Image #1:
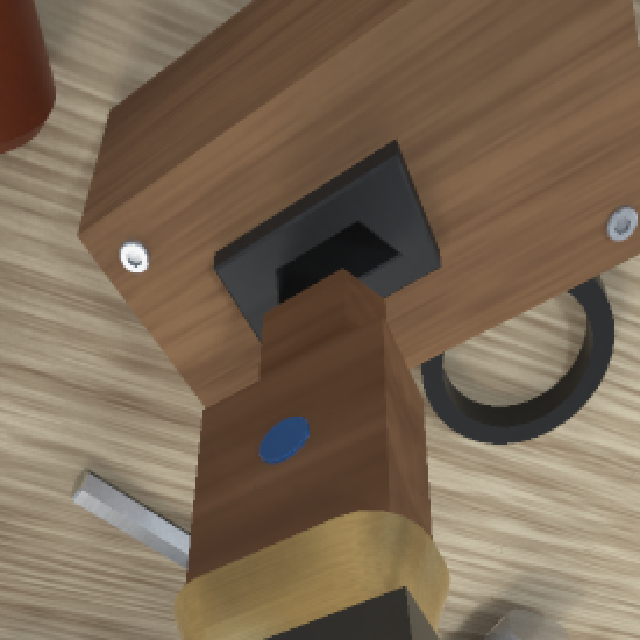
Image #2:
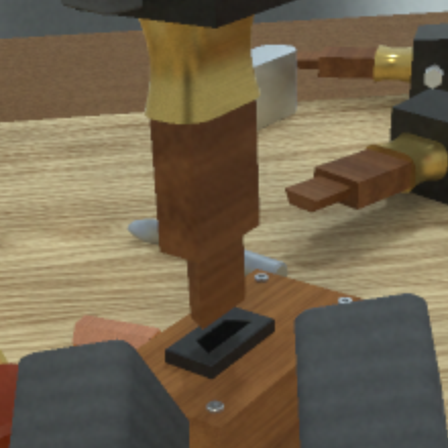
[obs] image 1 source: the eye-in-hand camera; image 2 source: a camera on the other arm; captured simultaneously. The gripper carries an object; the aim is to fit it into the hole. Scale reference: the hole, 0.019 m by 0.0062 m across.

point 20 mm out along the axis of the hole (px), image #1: x=328, y=357

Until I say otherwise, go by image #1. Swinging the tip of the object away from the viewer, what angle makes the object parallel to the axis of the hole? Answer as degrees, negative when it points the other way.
0

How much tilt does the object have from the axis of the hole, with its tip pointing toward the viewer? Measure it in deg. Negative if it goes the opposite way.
0

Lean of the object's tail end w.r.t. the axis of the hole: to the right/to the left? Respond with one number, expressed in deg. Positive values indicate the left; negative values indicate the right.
0

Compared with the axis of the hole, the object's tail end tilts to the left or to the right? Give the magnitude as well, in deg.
0 deg
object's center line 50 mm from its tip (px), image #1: x=309, y=586
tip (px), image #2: x=215, y=311
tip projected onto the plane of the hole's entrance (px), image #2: x=216, y=337
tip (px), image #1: x=314, y=309
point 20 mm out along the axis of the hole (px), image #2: x=217, y=262
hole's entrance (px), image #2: x=220, y=333

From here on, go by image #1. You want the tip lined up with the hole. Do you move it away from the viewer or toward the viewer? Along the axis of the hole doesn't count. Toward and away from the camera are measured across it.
toward

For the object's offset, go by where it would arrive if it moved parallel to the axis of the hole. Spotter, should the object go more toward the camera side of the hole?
Yes
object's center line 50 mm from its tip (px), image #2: x=204, y=113
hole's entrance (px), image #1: x=327, y=269
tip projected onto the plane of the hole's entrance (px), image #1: x=314, y=279
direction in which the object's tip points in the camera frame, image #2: [0.03, 0.83, 0.56]
